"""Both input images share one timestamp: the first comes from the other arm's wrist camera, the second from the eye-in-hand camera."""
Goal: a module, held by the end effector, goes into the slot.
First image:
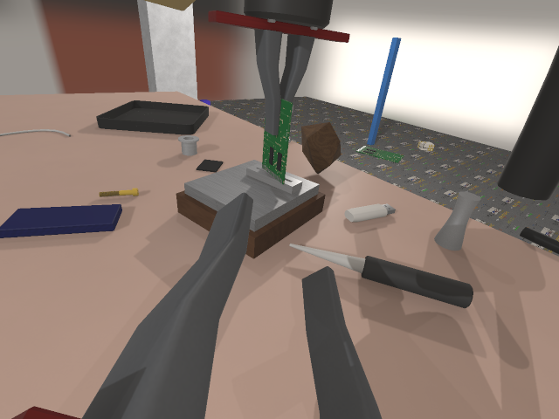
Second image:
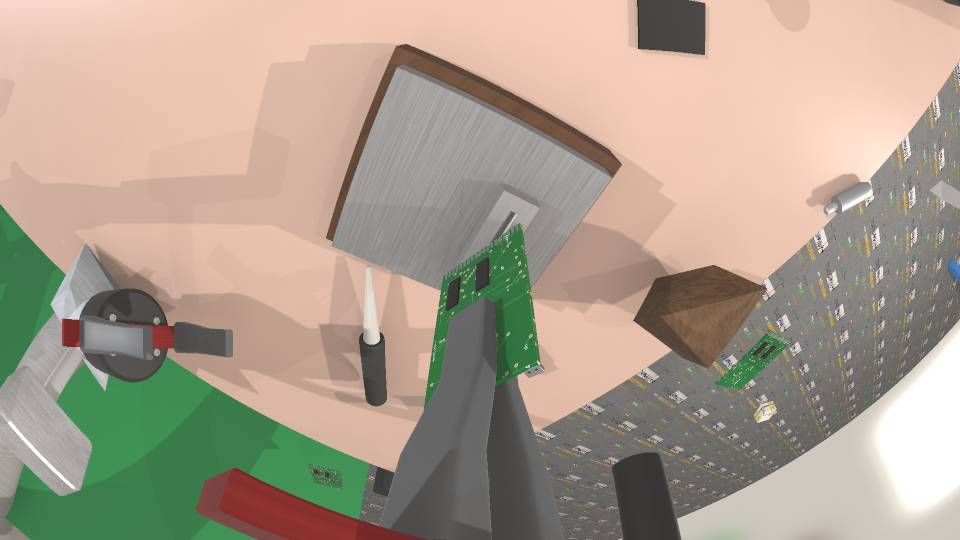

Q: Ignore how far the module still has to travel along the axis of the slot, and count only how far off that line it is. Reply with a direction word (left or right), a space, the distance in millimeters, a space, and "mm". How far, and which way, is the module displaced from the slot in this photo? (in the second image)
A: left 3.0 mm
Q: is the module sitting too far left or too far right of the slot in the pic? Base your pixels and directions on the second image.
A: too far left
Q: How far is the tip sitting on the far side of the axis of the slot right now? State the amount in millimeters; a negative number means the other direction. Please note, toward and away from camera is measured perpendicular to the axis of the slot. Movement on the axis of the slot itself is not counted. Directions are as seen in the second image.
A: -0.5
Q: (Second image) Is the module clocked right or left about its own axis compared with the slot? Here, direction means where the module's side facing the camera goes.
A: right
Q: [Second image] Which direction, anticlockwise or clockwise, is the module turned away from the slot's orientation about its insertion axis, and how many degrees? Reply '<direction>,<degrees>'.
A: clockwise,22
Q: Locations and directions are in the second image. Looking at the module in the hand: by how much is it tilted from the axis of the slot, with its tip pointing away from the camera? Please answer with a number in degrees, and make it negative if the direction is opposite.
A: 0
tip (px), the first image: (272, 175)
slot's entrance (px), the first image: (273, 174)
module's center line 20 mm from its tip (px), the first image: (274, 154)
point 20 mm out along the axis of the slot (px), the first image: (275, 153)
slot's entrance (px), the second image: (488, 252)
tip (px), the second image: (480, 251)
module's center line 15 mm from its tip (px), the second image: (480, 275)
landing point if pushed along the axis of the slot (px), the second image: (480, 251)
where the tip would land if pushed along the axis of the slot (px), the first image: (272, 175)
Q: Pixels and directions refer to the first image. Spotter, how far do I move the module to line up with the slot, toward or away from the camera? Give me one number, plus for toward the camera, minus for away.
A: -2.8 mm
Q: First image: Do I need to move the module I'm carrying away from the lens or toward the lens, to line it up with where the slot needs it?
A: I need to move it away from the lens.
